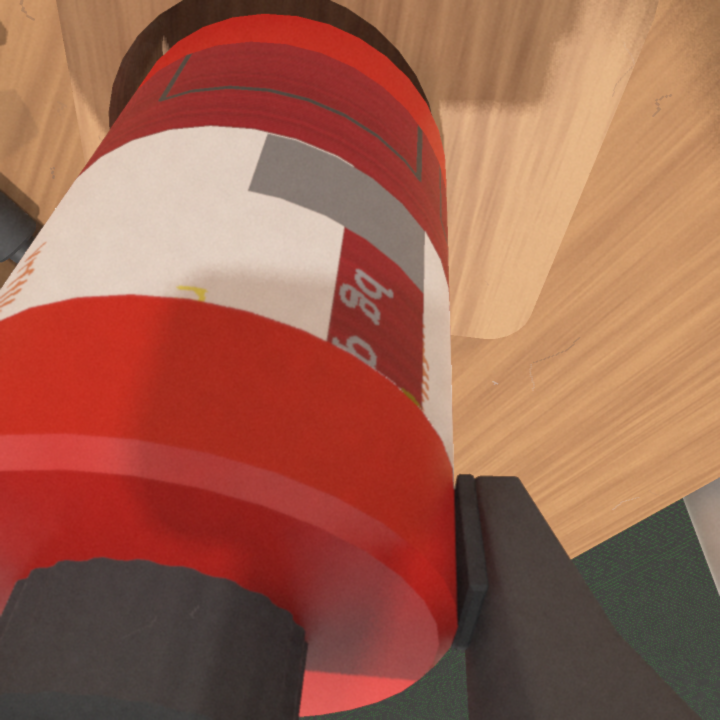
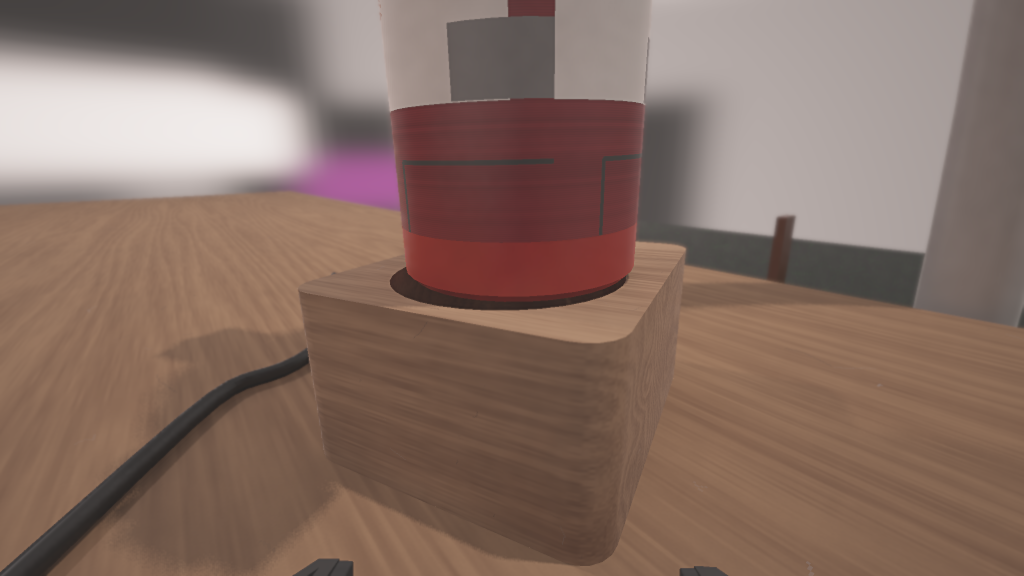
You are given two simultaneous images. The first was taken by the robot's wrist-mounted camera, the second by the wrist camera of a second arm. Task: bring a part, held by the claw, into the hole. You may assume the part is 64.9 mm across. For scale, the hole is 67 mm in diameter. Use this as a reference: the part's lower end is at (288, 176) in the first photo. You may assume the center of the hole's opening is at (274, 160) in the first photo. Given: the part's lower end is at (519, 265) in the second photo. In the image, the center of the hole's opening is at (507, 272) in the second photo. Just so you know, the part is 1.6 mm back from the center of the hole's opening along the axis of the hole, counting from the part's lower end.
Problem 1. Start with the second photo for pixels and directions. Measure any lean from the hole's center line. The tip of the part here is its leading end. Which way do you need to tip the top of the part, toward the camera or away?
away
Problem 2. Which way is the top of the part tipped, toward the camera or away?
toward
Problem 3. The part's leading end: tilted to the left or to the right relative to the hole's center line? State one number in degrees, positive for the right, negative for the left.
0
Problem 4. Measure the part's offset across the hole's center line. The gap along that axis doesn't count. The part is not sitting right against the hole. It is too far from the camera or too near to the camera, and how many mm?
Too far from the camera, by 1.9 mm.
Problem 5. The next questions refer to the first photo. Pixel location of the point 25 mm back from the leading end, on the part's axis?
(268, 249)
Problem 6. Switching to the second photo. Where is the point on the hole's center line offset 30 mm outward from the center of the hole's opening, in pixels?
(505, 166)
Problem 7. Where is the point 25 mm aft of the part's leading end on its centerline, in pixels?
(517, 178)
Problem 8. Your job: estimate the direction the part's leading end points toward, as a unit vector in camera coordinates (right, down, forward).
[0.02, 0.95, 0.32]
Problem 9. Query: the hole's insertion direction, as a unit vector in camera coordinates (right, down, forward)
[0.02, 0.96, 0.28]
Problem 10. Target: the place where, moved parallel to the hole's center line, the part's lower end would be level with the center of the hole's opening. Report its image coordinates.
(519, 270)
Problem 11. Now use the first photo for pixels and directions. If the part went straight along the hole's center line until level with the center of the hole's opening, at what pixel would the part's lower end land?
(289, 172)
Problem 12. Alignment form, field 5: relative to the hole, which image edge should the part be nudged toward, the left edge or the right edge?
Left edge
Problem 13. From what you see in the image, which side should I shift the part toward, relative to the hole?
The left
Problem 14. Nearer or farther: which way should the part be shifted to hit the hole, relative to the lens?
Nearer
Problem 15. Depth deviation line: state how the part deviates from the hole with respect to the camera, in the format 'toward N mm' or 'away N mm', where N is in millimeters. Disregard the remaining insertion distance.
away 1.7 mm
